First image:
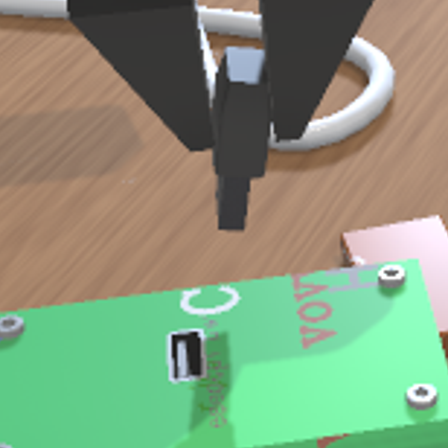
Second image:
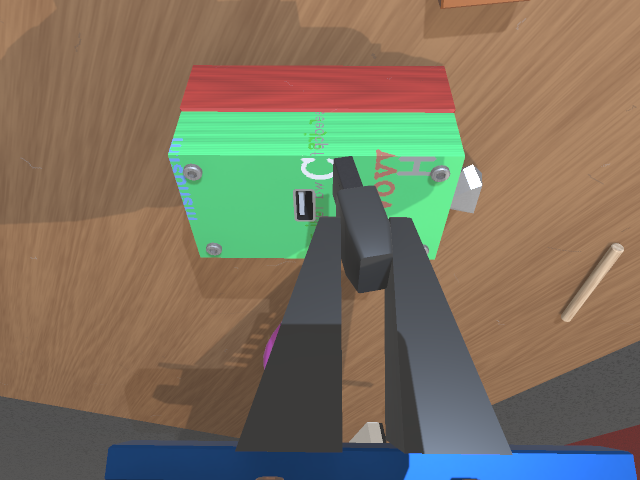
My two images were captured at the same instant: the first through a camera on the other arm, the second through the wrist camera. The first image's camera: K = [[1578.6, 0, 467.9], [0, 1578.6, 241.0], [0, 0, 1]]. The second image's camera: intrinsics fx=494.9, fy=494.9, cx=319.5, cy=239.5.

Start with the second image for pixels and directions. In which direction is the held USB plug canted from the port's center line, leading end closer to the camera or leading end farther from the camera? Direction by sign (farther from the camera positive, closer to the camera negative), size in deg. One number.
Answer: 0
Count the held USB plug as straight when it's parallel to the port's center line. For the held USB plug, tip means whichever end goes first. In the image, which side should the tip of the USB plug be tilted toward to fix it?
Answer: Right
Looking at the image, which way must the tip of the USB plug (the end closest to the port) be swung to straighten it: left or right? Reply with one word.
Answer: right
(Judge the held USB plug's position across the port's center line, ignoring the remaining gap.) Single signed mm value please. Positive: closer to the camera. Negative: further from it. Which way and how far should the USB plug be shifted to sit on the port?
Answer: -23.6
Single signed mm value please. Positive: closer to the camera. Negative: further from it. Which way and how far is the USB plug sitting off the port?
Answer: 23.6
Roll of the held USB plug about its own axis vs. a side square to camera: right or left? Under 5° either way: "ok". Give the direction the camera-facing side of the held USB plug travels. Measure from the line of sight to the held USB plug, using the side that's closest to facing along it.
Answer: Right
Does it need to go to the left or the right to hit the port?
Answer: left
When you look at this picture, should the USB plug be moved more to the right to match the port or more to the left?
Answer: left
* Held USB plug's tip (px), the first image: (229, 213)
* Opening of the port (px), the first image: (186, 355)
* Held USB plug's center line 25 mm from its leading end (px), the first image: (244, 87)
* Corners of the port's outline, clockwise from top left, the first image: (171, 334), (199, 331), (202, 375), (173, 379)
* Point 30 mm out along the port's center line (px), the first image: (161, 205)
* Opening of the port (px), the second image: (304, 205)
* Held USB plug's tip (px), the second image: (341, 175)
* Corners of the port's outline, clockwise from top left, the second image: (295, 190), (312, 190), (313, 219), (297, 219)
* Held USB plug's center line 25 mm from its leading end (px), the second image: (369, 257)
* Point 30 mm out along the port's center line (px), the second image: (300, 293)
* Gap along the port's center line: 11.8 mm
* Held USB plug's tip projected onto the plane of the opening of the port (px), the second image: (341, 142)
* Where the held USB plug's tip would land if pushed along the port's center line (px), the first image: (237, 267)
